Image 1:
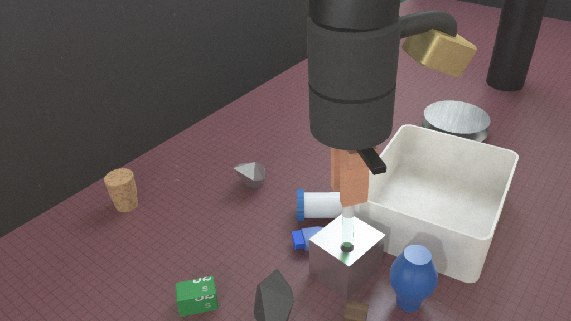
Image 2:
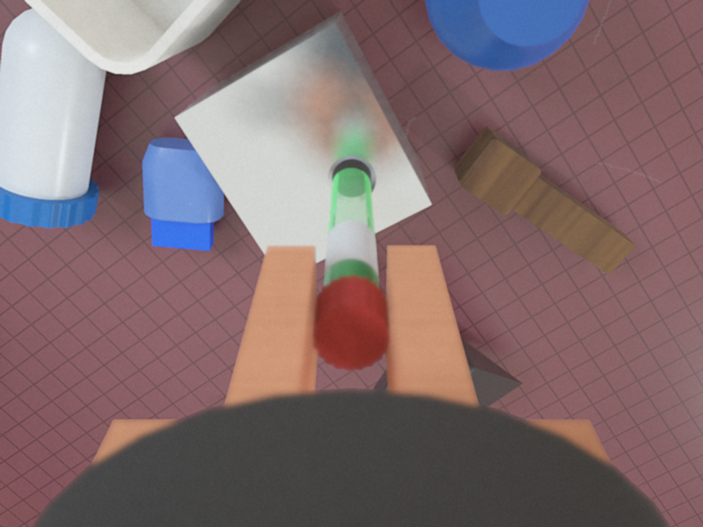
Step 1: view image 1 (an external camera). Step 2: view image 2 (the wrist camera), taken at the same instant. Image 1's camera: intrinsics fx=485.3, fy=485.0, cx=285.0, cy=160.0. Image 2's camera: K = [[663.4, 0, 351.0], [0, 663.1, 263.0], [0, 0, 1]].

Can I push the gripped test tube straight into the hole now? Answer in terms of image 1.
Yes. It's lined up and straight, so push it straight in.
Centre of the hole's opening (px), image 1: (347, 247)
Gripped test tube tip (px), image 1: (347, 243)
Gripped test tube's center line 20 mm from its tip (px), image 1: (347, 227)
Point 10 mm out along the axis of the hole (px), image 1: (347, 239)
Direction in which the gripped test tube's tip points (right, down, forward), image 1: [0.06, 0.79, 0.61]
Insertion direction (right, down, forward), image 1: [0.03, 0.81, 0.59]
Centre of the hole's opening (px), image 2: (351, 179)
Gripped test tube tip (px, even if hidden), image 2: (351, 185)
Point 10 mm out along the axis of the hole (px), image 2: (351, 191)
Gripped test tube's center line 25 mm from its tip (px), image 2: (351, 223)
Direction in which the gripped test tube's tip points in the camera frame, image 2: [0.00, -0.44, 0.90]
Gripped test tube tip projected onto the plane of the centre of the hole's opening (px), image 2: (351, 179)
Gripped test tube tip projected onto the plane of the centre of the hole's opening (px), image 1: (347, 247)
